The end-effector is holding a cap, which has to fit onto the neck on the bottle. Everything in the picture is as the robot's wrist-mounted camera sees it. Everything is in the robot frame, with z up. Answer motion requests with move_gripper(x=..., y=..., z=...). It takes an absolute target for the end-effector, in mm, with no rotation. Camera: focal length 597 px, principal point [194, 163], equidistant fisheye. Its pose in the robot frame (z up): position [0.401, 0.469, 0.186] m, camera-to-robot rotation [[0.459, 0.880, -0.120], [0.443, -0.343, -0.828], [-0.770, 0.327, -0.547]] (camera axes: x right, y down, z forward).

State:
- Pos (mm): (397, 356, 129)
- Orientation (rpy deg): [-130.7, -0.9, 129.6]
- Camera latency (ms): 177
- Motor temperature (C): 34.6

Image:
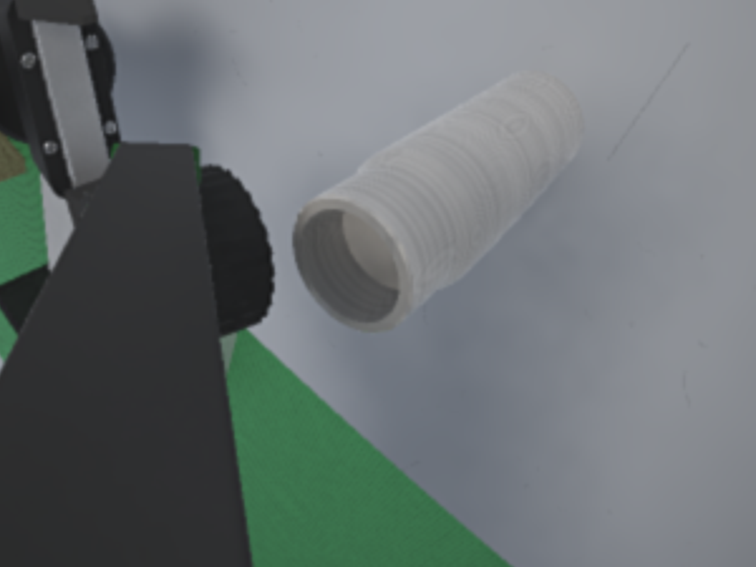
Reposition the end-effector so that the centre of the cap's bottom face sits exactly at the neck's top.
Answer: move_gripper(x=412, y=373, z=117)

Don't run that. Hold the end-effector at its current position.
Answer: move_gripper(x=397, y=356, z=129)
